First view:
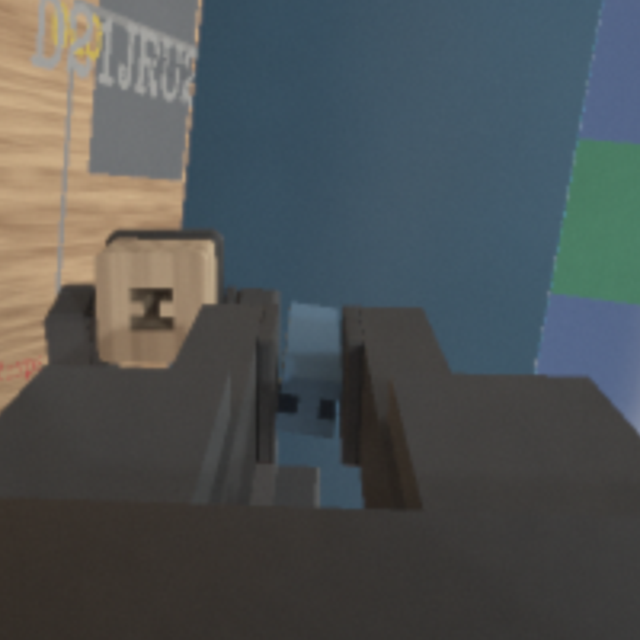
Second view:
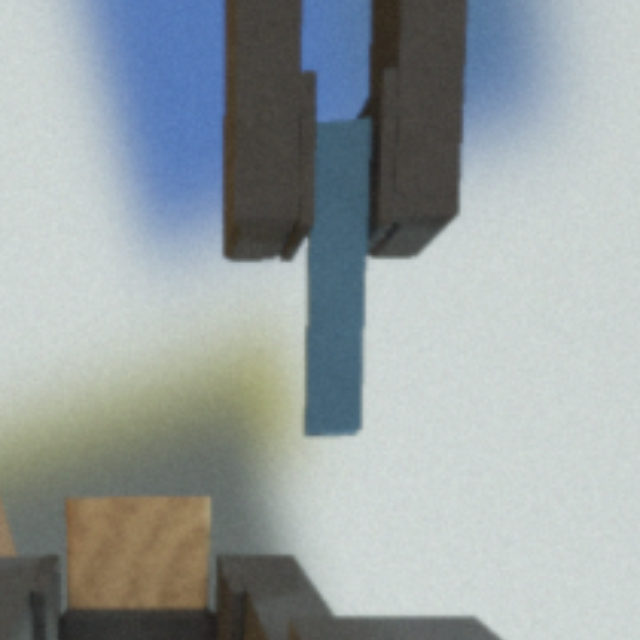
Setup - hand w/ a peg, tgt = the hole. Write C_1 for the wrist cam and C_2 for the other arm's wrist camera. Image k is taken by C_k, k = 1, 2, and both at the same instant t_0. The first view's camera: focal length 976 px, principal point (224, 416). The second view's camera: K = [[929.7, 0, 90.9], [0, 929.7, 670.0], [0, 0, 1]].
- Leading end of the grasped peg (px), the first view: (310, 327)
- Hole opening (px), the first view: (151, 309)
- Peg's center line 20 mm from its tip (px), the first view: (309, 357)
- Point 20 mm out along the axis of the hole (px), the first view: (133, 334)
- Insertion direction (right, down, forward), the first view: [0.09, -0.33, 0.94]
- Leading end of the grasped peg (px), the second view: (331, 433)
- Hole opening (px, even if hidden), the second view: (136, 500)
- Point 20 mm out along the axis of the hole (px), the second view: (136, 376)
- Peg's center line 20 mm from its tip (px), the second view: (334, 305)
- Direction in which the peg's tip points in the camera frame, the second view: [0.01, 0.99, 0.13]
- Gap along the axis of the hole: 10.3 mm
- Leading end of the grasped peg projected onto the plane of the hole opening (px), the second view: (330, 498)
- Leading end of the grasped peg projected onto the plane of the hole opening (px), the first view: (310, 314)
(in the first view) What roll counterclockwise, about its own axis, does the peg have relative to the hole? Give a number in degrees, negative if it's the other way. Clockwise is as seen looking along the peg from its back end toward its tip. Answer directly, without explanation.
-7.6
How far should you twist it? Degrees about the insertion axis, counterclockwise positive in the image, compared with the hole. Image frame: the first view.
+7.6
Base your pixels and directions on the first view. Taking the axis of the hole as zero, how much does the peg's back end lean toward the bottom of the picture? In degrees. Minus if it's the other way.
0.0
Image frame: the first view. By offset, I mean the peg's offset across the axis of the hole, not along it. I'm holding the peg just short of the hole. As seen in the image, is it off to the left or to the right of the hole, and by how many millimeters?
To the right, 31.7 mm
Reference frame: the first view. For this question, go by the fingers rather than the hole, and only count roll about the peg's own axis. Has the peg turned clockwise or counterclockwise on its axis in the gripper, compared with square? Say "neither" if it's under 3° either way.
Clockwise
